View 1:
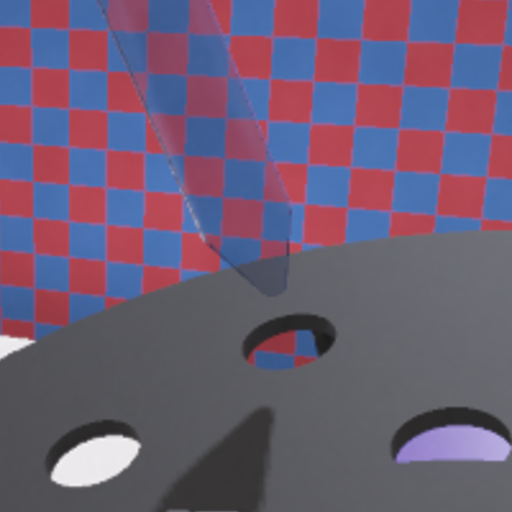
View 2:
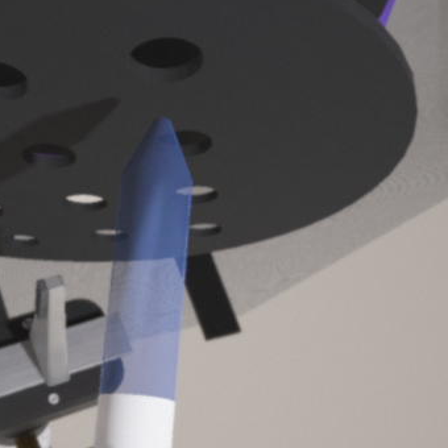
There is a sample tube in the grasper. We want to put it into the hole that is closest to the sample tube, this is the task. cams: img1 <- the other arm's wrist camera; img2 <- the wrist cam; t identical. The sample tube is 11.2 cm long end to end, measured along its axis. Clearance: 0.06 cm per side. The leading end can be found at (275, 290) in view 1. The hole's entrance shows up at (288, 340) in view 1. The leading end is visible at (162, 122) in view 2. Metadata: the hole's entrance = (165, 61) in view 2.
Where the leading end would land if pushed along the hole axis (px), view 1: (292, 350)

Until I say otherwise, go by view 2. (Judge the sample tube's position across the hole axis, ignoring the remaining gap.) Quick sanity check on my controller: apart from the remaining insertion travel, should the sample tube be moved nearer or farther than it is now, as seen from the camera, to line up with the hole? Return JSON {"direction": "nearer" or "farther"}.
{"direction": "nearer"}

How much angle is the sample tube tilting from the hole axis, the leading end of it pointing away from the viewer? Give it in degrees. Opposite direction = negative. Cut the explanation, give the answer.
5
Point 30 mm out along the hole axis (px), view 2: (166, 208)

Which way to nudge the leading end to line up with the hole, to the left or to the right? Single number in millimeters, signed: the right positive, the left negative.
1

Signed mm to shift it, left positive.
-1 mm
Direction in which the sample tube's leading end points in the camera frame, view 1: [0.43, 0.83, 0.36]

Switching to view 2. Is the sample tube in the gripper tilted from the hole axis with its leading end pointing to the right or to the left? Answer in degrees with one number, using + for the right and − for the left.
5

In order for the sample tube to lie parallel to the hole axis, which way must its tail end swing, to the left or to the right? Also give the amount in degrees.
5° right
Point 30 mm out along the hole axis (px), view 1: (242, 176)
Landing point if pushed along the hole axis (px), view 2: (161, 69)
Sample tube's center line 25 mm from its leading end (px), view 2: (151, 240)
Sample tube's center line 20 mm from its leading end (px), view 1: (228, 178)
